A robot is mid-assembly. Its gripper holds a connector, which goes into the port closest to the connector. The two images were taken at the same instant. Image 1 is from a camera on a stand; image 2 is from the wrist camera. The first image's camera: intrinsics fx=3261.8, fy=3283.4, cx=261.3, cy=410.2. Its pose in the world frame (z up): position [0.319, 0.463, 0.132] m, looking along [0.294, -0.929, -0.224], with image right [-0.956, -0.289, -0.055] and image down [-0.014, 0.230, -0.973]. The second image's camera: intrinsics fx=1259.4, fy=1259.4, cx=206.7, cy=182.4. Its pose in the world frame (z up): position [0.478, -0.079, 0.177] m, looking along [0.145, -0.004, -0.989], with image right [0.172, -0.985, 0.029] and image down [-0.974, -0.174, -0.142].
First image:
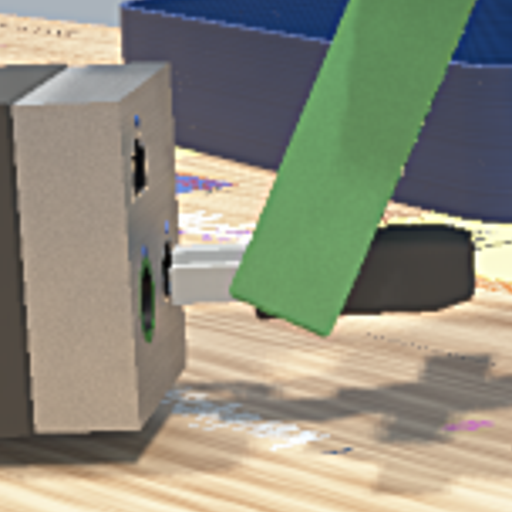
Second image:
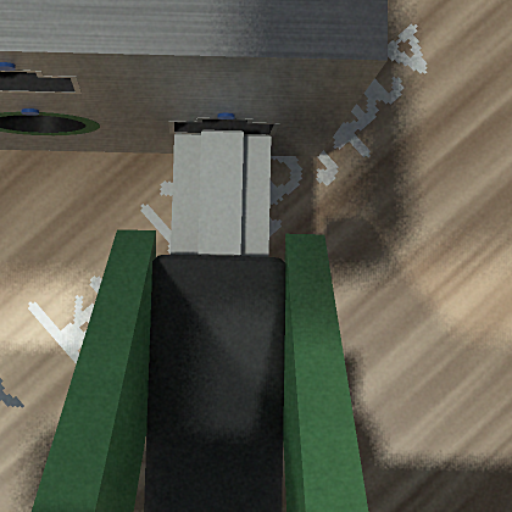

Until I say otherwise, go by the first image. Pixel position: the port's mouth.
(168, 274)
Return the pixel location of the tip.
(175, 279)
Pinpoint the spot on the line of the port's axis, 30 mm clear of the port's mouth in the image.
(335, 270)
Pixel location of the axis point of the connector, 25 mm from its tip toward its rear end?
(313, 272)
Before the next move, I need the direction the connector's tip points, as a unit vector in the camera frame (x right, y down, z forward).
[-0.99, 0.04, 0.16]
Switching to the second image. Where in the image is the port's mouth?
(223, 128)
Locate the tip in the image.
(223, 139)
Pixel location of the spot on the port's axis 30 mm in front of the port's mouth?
(219, 377)
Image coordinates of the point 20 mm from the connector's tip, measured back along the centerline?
(218, 302)
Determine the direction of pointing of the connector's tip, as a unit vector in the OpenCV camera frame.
[0.03, -0.99, 0.16]
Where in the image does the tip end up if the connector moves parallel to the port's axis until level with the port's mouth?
(223, 129)
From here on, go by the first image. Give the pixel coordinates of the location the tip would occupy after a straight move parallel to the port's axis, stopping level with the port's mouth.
(169, 279)
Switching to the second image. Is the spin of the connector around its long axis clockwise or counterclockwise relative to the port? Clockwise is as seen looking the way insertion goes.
Counterclockwise
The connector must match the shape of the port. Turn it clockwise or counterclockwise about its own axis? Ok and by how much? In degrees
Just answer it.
3.1 degrees clockwise
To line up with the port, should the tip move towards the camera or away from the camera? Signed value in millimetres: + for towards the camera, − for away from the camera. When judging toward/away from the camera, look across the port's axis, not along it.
0.8
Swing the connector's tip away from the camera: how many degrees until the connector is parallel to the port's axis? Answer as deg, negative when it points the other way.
-1.2
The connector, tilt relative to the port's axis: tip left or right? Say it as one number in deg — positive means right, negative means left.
0.6
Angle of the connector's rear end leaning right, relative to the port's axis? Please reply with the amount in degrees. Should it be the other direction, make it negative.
-0.6
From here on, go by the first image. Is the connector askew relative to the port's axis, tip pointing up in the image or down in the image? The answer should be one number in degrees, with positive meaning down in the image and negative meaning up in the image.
1.1
